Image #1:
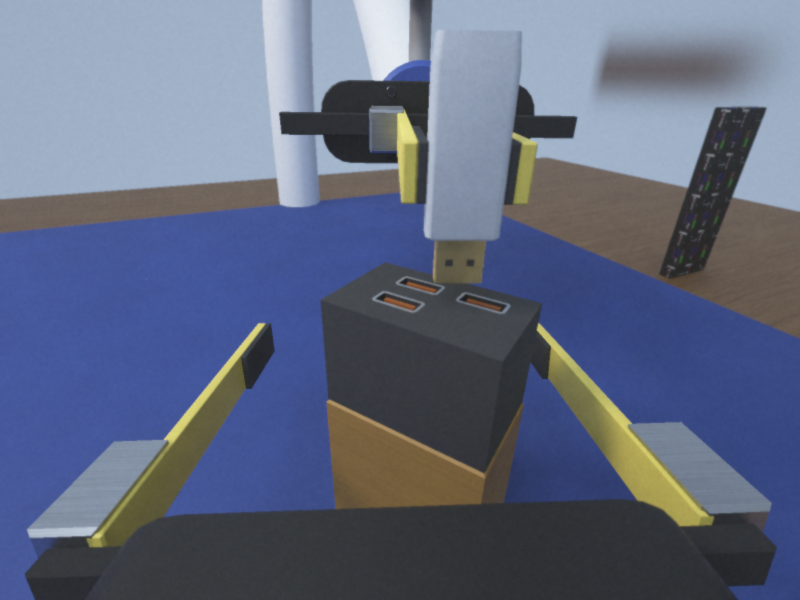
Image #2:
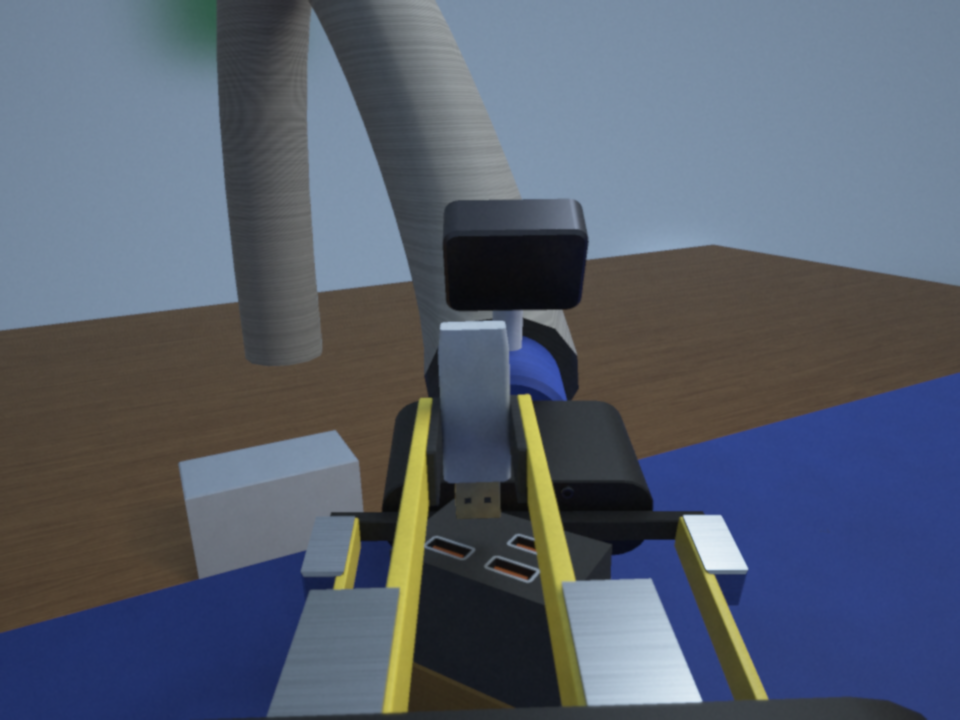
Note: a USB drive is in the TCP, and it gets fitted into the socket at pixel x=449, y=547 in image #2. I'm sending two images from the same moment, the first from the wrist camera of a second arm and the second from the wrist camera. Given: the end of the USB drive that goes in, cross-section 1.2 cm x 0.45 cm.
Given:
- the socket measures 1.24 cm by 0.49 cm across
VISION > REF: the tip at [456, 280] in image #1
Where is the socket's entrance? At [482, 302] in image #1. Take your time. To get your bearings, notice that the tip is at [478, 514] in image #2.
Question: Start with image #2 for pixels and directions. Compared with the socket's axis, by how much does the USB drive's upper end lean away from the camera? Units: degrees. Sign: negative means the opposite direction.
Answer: 0

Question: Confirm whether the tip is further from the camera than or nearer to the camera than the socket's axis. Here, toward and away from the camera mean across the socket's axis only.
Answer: further

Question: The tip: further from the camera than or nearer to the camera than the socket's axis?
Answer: further

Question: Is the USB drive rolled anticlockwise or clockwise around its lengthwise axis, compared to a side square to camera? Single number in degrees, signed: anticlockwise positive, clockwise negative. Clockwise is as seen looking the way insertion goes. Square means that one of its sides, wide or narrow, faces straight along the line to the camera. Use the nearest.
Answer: 0

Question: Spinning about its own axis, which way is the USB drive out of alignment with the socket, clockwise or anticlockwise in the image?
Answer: It's out anticlockwise.

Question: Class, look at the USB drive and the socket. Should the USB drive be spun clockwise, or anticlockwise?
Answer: clockwise

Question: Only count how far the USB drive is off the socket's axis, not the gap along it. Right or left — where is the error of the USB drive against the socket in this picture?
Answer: Right

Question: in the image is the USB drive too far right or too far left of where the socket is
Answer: too far right
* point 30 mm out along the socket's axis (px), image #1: [496, 192]
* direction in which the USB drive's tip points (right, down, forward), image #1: [-0.01, 0.89, 0.47]
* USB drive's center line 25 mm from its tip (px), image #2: [475, 431]
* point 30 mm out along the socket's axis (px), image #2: [444, 448]
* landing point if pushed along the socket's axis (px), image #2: [479, 540]
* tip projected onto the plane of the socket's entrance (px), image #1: [454, 308]

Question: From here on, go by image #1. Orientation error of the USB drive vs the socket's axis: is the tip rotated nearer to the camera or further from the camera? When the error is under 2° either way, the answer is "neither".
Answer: neither

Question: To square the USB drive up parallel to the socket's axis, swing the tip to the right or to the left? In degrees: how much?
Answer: 0°
